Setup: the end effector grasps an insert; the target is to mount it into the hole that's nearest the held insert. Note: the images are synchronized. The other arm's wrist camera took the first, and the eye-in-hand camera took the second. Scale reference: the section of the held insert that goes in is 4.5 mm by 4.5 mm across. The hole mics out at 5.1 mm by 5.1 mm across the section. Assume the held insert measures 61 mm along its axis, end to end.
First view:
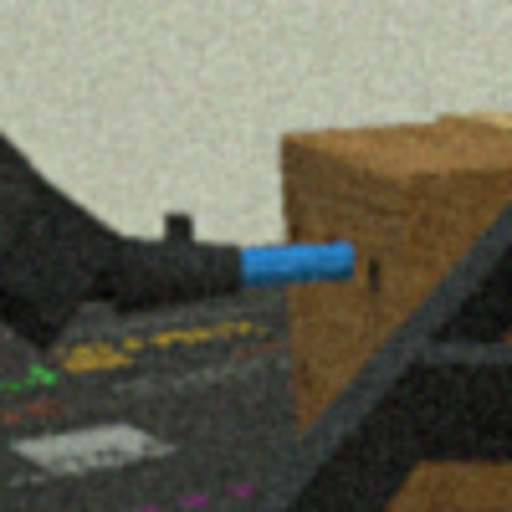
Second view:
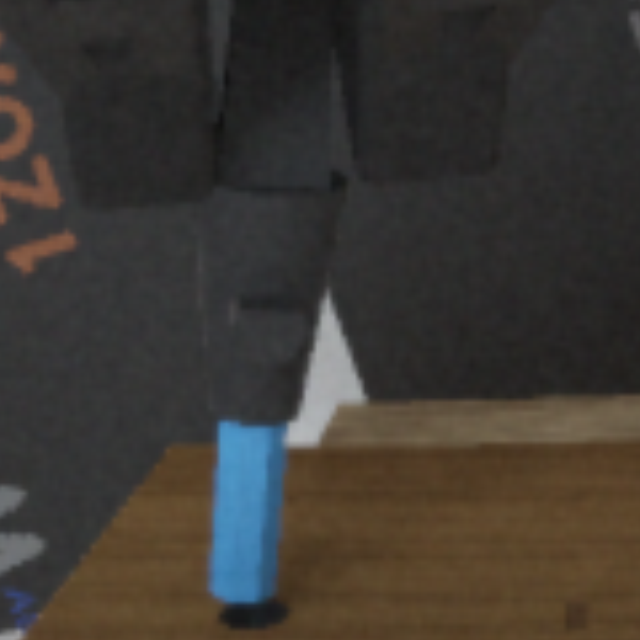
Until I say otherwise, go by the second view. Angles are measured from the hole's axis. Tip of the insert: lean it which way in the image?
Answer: Right
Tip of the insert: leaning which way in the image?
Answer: Left
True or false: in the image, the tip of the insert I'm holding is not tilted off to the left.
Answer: False
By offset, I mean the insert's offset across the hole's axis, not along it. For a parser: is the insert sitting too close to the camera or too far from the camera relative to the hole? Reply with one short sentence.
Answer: It is too close to the camera.
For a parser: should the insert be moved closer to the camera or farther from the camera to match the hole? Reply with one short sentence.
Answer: It should be moved farther from the camera.
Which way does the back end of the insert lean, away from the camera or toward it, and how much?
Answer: Toward the camera, 3 degrees.
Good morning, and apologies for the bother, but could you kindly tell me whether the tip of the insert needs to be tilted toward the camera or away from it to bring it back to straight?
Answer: Toward
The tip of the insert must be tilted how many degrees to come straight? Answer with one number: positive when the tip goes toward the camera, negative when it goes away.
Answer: +3°
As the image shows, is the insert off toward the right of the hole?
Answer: No
